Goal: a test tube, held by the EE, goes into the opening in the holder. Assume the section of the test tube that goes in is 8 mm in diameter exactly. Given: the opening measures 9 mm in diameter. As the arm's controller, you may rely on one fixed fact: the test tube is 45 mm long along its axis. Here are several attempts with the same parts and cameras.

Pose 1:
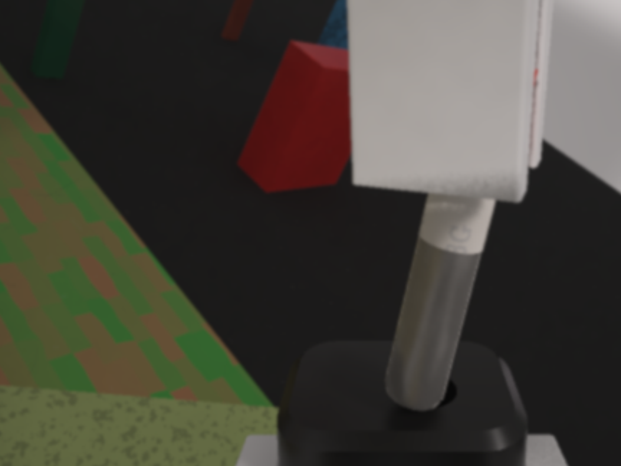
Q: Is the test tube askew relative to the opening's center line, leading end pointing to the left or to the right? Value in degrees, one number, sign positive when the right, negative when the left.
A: -12
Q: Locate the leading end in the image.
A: (412, 393)
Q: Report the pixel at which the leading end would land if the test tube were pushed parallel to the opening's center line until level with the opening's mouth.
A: (412, 404)
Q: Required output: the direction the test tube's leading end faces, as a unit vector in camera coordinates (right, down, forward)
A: [-0.21, 0.96, 0.21]

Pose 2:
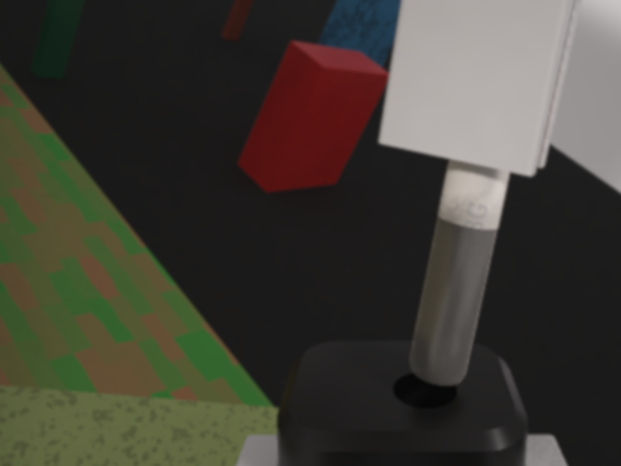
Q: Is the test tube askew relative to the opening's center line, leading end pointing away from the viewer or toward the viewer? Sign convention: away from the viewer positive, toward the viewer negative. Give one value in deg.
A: -6
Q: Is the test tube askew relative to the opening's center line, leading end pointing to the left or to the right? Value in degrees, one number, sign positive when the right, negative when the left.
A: -10
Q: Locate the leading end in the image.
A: (436, 372)
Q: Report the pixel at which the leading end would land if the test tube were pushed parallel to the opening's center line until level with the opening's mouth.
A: (435, 388)
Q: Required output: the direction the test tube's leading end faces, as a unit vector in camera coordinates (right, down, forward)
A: [-0.18, 0.98, 0.12]

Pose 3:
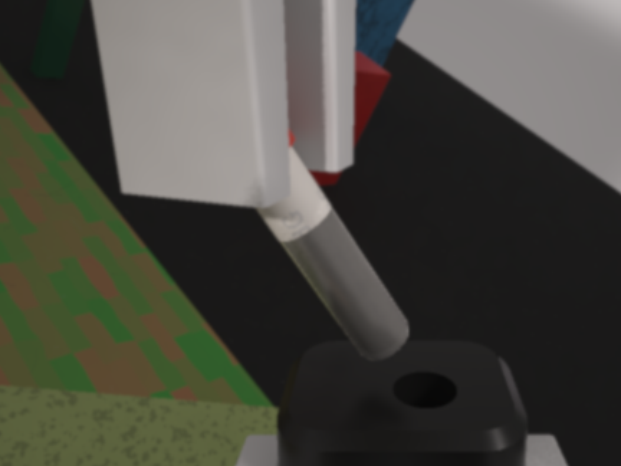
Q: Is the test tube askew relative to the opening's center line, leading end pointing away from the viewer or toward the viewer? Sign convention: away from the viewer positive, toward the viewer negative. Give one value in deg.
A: 10
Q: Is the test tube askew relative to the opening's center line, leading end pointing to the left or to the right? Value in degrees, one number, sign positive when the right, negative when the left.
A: 29
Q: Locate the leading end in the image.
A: (386, 341)
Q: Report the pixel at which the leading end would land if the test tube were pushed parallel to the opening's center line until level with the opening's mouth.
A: (386, 376)
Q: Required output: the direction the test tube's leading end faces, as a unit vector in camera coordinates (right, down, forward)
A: [0.50, 0.81, 0.31]

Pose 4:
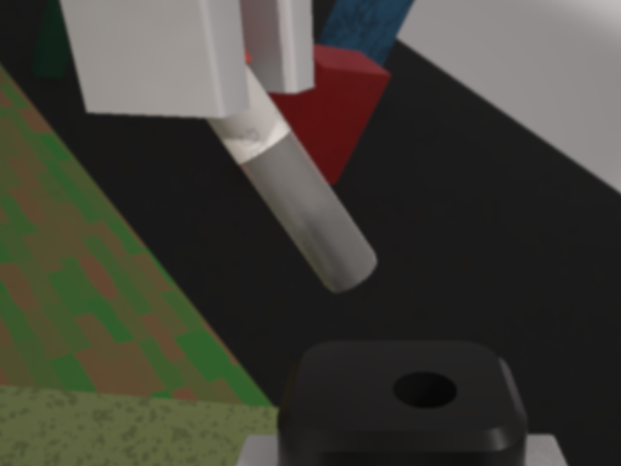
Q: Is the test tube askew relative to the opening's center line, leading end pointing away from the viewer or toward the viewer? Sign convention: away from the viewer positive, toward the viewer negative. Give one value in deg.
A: 4
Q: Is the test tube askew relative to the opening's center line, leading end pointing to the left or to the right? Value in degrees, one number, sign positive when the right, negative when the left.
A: 32
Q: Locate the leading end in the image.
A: (354, 275)
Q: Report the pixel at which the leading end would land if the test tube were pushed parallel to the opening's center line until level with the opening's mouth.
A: (355, 375)
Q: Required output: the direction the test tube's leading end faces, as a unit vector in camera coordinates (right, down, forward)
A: [0.53, 0.82, 0.24]

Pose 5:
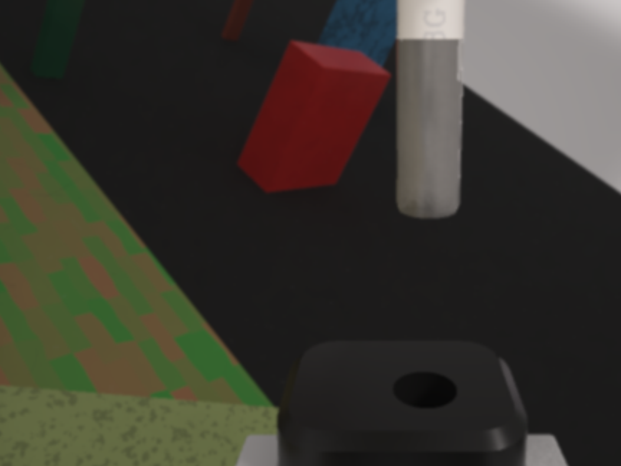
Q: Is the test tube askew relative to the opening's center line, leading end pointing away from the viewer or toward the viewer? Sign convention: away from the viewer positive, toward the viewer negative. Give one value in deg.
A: 0
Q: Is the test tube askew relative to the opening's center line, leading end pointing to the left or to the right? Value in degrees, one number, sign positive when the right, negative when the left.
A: 0
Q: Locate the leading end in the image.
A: (427, 209)
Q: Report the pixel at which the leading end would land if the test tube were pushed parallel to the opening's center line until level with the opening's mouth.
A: (425, 389)
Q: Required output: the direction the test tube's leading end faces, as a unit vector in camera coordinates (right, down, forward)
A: [0.00, 0.98, 0.21]

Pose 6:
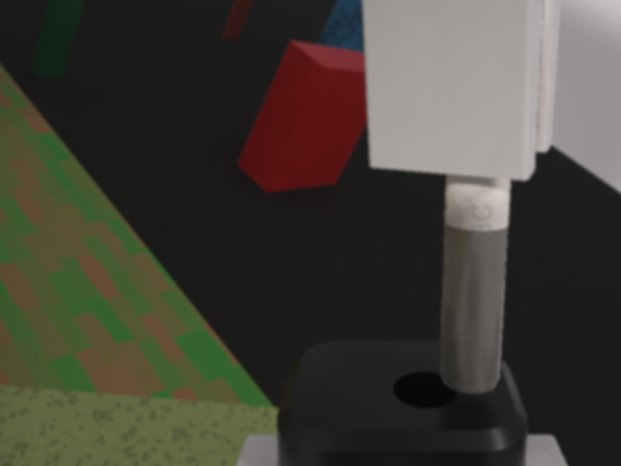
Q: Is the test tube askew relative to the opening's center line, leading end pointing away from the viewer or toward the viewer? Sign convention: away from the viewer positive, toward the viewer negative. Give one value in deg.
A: -4
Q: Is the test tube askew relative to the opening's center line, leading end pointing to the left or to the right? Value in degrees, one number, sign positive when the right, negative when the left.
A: -1
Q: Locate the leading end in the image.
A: (469, 379)
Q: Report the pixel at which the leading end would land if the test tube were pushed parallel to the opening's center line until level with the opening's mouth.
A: (468, 397)
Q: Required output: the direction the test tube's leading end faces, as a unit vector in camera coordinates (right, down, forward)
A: [-0.02, 0.99, 0.15]

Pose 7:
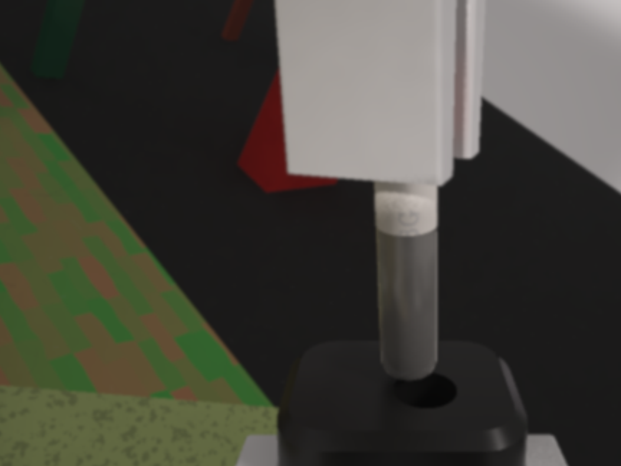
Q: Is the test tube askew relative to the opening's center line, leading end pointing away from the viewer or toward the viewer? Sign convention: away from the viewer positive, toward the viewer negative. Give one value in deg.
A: 5
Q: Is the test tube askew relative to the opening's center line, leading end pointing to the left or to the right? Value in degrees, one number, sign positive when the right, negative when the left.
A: 1
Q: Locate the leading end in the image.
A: (408, 364)
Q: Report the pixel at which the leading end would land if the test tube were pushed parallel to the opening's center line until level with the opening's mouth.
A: (408, 376)
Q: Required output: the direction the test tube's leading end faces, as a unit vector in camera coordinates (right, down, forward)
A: [0.03, 0.96, 0.29]

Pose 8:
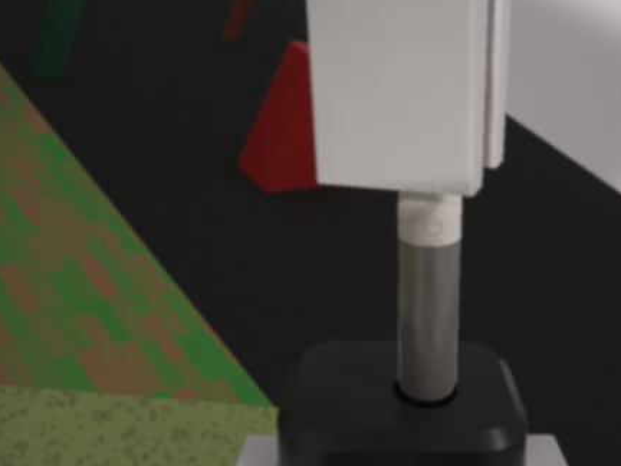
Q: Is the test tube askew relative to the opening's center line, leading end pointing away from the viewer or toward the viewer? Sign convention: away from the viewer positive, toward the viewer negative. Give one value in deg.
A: 0
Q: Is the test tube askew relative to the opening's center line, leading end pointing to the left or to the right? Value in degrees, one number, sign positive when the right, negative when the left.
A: 0
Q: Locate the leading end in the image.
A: (426, 385)
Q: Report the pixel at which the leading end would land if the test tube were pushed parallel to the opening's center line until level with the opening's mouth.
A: (426, 389)
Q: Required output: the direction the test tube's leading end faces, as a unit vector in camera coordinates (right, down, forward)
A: [0.00, 0.98, 0.21]
